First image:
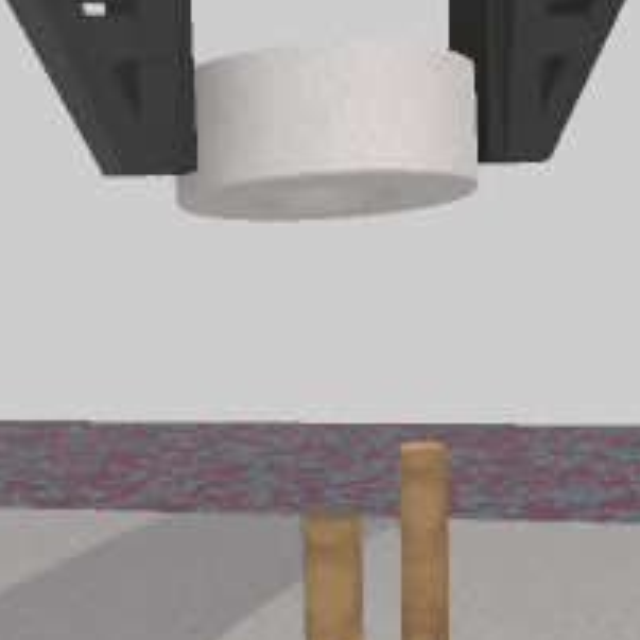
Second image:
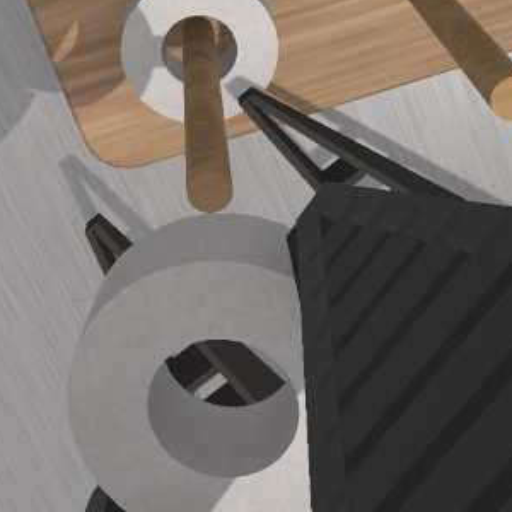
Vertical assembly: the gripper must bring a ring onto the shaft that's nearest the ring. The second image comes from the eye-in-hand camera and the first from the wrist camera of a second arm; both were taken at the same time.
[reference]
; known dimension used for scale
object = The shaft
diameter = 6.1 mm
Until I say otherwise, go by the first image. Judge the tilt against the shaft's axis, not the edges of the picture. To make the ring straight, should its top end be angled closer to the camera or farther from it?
It should be angled closer to the camera.
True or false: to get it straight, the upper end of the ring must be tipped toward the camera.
True
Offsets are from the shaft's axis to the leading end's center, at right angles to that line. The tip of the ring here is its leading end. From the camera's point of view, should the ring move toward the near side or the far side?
Toward the far side.
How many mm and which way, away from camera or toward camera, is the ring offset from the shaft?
1.0 mm toward the camera.
